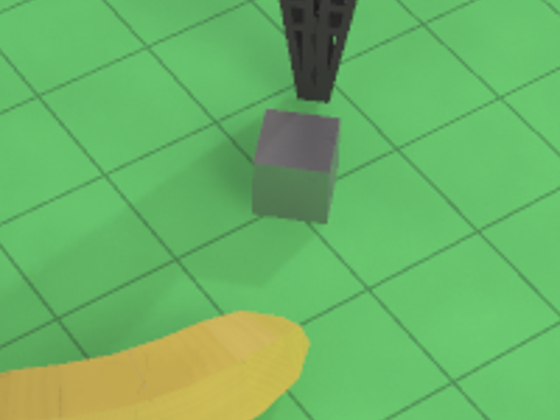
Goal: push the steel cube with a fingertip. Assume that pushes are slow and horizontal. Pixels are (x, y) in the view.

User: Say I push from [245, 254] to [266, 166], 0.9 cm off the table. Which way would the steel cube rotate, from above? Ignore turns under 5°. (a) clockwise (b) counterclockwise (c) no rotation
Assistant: a
